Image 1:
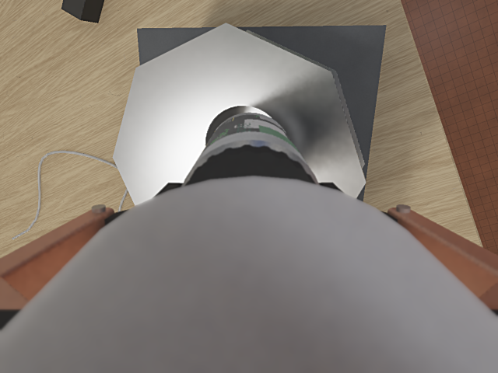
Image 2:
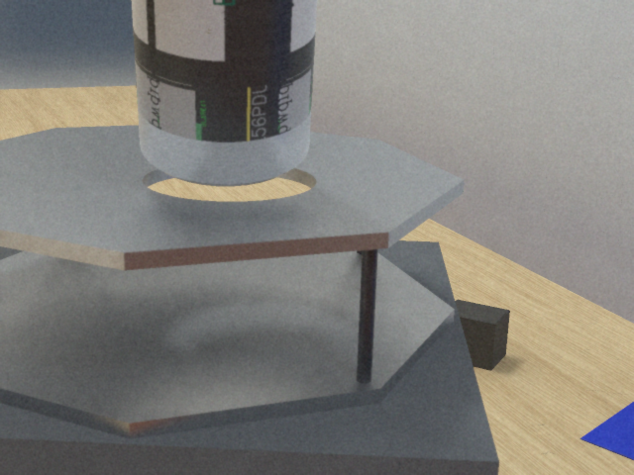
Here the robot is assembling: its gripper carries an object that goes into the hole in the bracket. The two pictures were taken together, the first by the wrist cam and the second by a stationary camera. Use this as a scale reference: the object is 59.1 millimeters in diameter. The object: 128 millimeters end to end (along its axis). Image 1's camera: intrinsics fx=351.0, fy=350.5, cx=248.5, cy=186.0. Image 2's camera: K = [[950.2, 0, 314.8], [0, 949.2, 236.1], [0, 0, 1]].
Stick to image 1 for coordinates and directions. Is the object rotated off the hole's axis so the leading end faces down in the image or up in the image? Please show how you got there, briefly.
Leading end at (249, 154)
50 mm back along its center line: (250, 171)
If it were straight, that would be at (225, 173)
The difference has a component of 2.6 px up in the image
At about 1.65 px/mm, that's 2.6 / 1.65 = 1.6 mm
Its rear end leans asin(1.6 / 50) = 2° that way, so its leading end points down in the image
So: Down
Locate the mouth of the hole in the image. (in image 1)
(243, 148)
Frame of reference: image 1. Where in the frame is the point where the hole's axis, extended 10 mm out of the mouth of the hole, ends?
(239, 151)
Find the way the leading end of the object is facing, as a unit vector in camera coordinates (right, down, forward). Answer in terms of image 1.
[0.00, -0.29, 0.96]
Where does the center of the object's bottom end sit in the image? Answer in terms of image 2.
(225, 147)
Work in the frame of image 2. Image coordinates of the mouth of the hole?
(230, 179)
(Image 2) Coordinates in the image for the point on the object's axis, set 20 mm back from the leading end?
(225, 95)
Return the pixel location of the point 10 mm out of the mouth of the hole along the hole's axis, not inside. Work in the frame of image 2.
(230, 152)
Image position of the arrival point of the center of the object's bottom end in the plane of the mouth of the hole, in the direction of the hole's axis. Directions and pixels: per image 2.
(225, 185)
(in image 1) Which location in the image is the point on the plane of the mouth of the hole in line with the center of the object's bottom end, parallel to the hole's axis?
(255, 149)
